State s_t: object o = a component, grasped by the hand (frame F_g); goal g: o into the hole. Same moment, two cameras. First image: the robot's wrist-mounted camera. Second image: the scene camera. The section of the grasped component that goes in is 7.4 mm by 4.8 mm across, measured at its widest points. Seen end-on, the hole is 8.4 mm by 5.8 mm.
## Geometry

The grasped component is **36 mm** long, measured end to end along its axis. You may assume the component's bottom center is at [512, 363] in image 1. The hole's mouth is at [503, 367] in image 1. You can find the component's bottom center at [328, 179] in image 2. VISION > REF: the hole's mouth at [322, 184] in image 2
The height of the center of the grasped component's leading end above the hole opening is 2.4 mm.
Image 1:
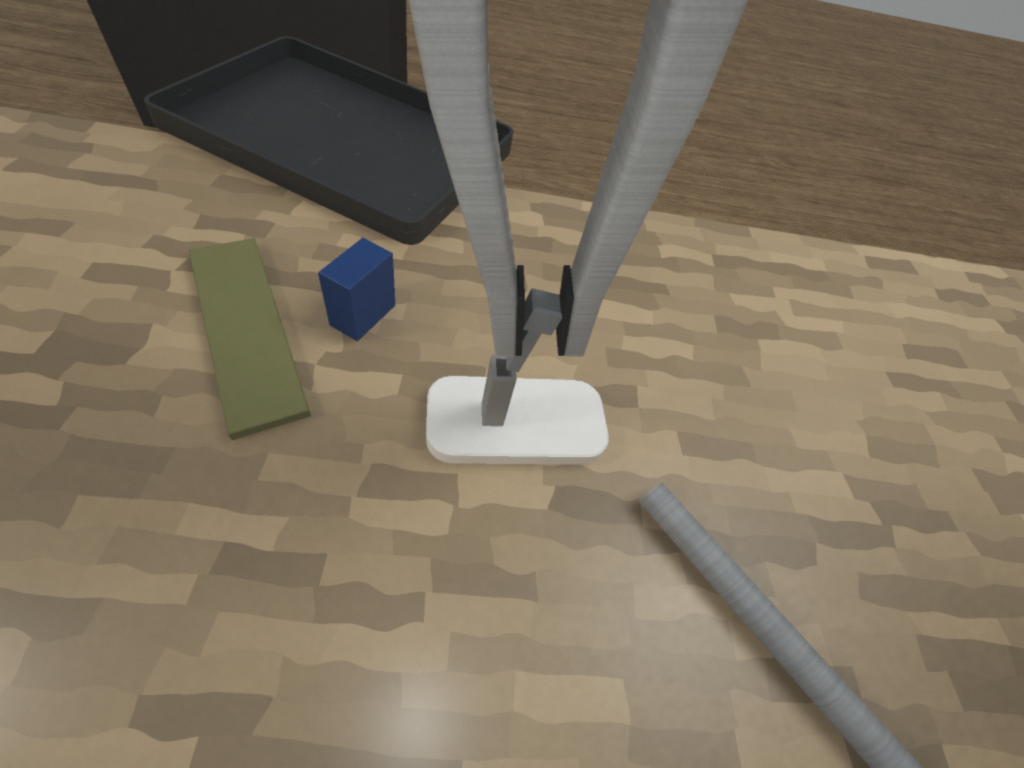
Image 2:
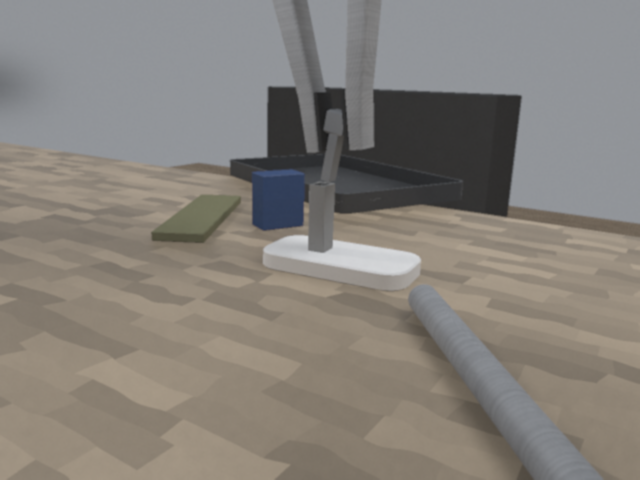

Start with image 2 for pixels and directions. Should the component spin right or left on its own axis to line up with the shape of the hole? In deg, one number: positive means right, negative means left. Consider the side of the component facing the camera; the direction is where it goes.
3

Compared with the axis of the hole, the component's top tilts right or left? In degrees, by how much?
Right, 9°

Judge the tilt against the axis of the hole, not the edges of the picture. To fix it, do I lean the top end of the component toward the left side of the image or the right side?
Left side

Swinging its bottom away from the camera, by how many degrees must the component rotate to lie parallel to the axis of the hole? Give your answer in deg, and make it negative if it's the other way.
-4

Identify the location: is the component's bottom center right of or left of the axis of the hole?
Right

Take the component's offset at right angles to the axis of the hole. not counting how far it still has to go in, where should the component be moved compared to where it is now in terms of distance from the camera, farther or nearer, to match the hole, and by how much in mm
farther, 1.1 mm

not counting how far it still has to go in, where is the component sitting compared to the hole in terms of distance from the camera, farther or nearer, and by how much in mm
nearer, 1.1 mm

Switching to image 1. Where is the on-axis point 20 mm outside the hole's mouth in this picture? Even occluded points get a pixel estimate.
[511, 334]

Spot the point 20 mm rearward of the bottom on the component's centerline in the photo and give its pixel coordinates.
[531, 330]

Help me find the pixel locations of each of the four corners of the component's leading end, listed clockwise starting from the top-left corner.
[506, 354], [518, 357], [518, 372], [506, 370]

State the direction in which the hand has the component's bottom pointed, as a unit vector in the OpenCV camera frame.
[-0.31, 0.55, 0.78]

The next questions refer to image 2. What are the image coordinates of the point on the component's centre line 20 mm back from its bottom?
[335, 142]

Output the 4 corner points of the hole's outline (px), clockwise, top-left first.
[313, 184], [320, 182], [330, 183], [323, 185]

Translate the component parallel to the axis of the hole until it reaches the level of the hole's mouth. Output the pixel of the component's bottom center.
[327, 184]

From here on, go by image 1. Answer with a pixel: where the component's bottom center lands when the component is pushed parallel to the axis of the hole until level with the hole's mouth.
[511, 367]
